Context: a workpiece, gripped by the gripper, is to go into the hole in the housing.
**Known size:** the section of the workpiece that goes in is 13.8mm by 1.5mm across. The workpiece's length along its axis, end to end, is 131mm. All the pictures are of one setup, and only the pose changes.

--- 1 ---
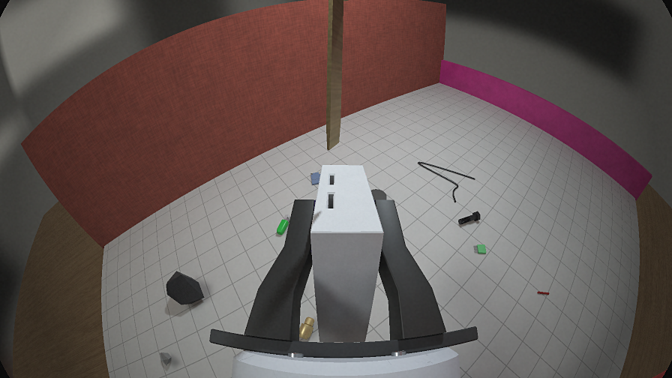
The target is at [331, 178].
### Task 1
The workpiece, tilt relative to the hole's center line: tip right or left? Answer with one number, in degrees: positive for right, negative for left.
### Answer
-1

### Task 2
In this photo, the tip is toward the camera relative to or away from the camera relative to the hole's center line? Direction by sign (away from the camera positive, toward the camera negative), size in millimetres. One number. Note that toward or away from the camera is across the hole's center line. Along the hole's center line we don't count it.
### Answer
-31
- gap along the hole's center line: 26 mm

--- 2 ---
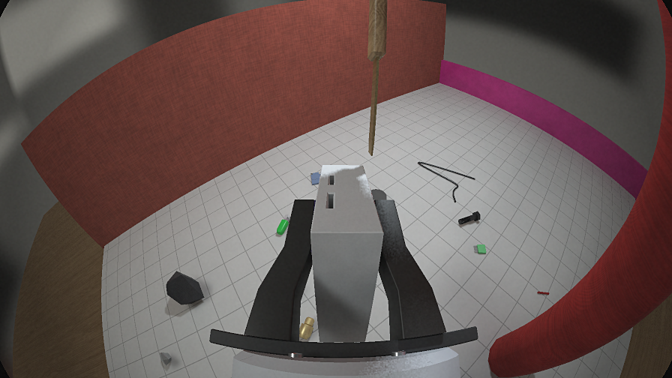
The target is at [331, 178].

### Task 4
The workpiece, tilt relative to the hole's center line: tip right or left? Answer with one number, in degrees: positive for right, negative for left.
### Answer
-2

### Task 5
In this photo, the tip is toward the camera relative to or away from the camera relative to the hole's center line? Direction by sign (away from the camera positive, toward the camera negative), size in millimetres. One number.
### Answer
25
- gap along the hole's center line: 8 mm

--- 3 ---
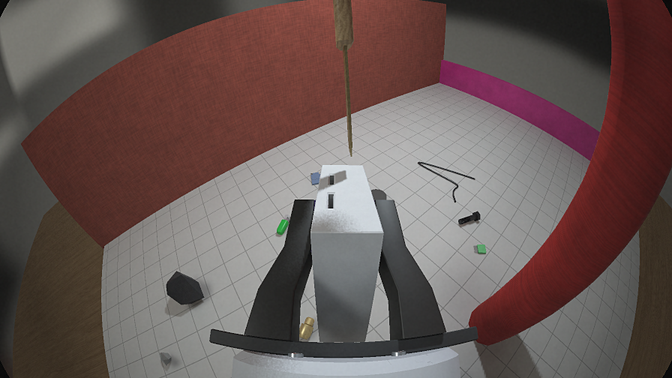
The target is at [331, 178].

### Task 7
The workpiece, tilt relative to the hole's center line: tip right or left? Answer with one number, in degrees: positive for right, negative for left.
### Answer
4

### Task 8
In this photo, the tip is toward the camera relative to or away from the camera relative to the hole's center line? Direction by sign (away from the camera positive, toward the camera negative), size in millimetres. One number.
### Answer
11
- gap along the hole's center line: 11 mm
